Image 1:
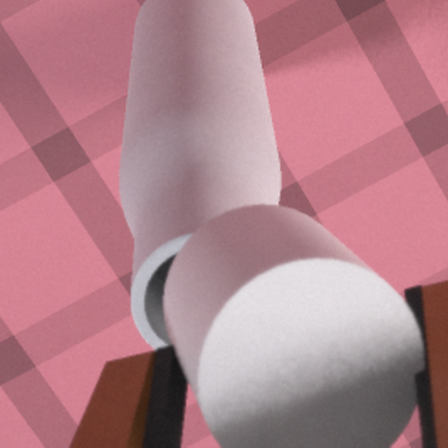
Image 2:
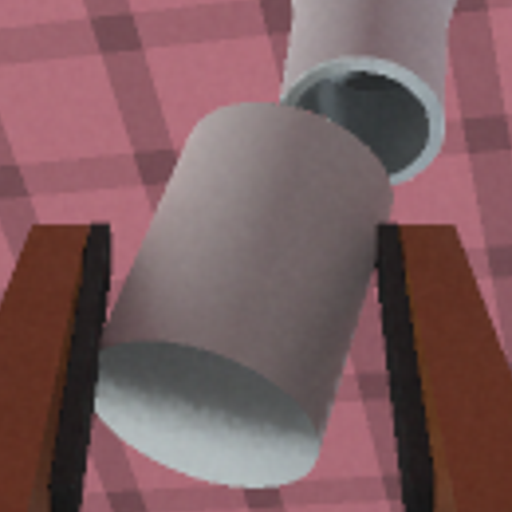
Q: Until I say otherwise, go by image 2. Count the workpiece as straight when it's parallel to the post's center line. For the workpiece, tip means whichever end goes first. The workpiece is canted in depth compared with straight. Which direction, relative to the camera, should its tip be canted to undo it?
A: Away from the camera
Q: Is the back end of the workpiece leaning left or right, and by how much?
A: Left, 10°
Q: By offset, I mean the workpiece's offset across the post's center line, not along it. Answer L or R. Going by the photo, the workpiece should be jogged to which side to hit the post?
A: R
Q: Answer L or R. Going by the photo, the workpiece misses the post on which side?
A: L
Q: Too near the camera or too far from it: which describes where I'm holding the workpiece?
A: Too far from it.
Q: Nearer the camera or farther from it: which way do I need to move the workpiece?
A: Nearer the camera.
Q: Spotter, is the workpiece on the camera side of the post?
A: No
